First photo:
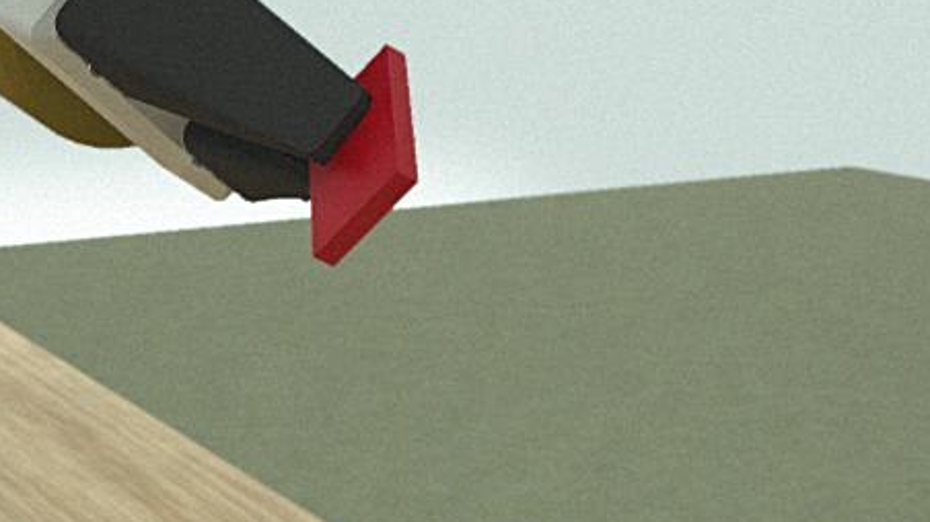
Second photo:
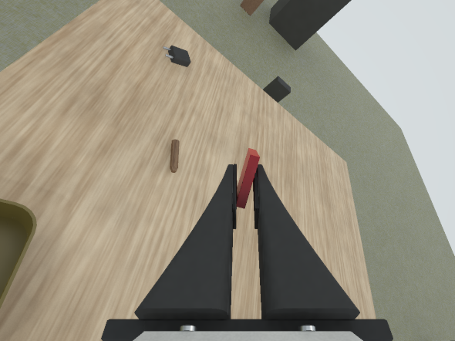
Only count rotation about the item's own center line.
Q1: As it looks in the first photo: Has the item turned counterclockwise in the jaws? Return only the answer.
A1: Yes
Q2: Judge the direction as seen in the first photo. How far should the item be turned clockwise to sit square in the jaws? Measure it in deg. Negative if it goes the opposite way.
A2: 15.9
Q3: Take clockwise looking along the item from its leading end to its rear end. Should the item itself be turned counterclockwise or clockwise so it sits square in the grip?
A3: Clockwise
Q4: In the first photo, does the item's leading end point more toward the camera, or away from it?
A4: Toward
